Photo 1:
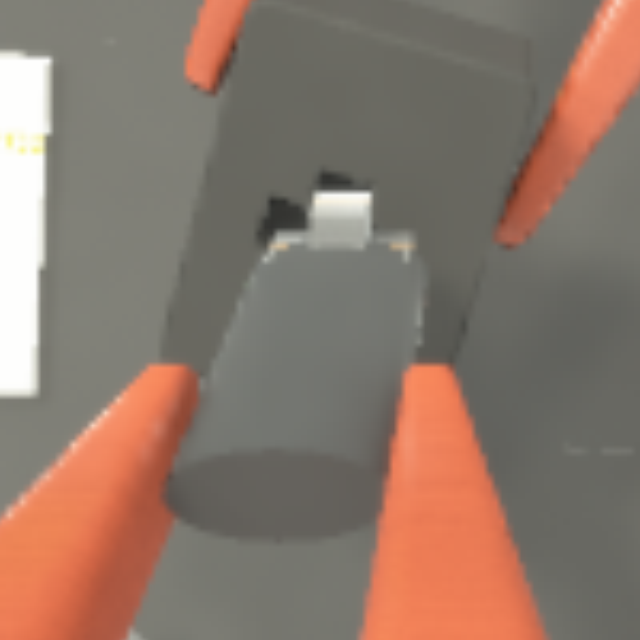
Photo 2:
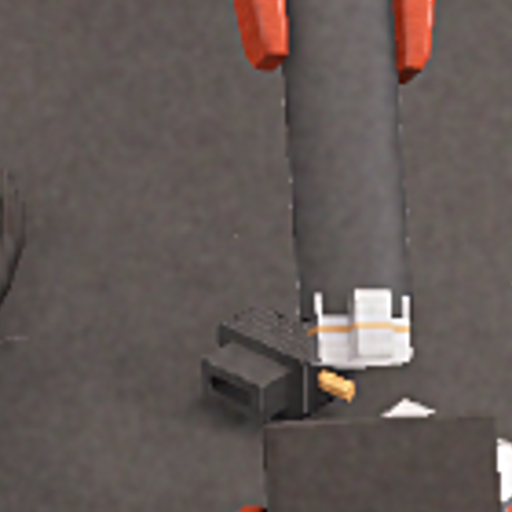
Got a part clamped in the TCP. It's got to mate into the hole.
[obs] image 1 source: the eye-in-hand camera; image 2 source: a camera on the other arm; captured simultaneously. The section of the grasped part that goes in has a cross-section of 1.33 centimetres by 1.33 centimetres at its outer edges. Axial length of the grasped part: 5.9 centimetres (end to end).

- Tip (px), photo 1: [346, 256]
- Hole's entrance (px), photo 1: [327, 241]
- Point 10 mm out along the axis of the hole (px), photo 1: [318, 271]
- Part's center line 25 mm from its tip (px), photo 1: [321, 340]
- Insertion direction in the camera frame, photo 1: [0.00, -0.37, 0.93]
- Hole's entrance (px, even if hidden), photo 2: [380, 425]
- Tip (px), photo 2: [360, 363]
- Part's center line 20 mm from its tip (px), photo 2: [350, 219]
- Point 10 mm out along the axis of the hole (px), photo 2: [375, 355]
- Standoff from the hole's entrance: 8.7 mm
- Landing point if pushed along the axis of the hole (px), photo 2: [364, 425]
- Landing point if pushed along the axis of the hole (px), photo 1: [353, 231]

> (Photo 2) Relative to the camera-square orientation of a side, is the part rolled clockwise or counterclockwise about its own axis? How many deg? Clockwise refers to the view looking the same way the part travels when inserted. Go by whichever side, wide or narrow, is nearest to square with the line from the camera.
20° counterclockwise

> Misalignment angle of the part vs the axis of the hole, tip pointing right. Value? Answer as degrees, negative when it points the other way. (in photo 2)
0

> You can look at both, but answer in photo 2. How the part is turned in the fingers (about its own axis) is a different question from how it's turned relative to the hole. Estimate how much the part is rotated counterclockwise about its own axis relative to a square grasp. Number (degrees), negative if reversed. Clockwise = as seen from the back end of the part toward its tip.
0

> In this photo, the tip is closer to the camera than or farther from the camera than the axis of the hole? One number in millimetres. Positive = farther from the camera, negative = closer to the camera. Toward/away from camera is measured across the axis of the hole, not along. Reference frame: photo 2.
-2.0

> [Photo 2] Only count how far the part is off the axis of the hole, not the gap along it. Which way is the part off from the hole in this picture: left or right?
left

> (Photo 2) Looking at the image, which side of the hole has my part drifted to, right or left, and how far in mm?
Left, 2.1 mm

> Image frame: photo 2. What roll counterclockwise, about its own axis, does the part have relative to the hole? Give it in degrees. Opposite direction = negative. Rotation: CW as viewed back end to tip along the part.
+17

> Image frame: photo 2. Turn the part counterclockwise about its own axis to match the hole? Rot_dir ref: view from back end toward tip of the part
No

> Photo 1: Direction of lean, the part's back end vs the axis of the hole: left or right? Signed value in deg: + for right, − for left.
0
